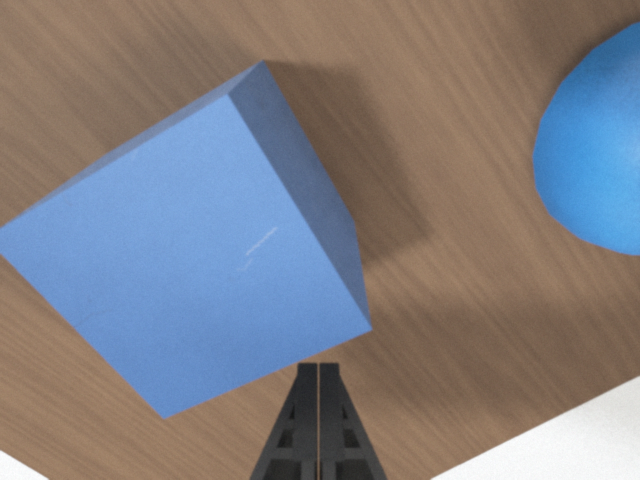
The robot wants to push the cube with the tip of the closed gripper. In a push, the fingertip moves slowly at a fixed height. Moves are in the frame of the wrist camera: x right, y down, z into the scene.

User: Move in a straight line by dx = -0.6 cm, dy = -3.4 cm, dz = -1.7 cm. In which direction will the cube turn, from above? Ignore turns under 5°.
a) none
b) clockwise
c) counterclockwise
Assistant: c
